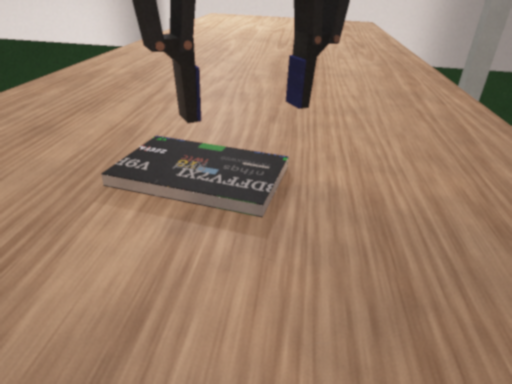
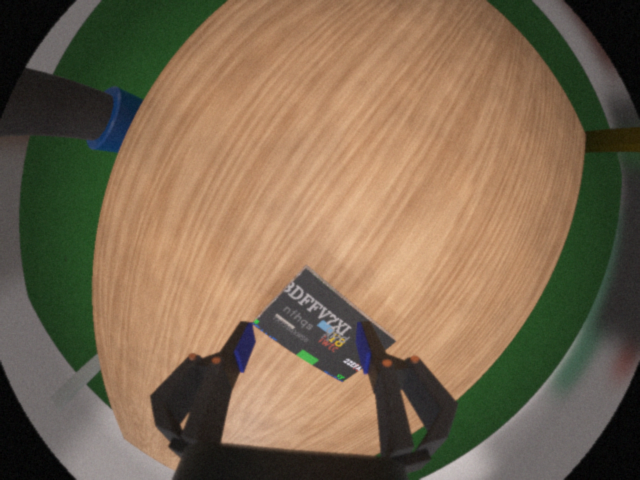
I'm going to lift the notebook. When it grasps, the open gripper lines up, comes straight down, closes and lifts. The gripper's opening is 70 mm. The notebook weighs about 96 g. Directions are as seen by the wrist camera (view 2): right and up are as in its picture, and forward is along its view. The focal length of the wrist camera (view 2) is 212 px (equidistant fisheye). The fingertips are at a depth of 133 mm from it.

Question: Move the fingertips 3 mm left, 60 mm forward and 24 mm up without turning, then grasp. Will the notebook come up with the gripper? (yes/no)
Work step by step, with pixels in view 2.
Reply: Open fingertips: (268, 282) and (343, 281)
Their height above the table: 5 mm
Way in: clear.
The fingers overlap it by 6 mm from their tips.
They meet a corner or a slope.
That's too steep for friction to hold.
Answer: no
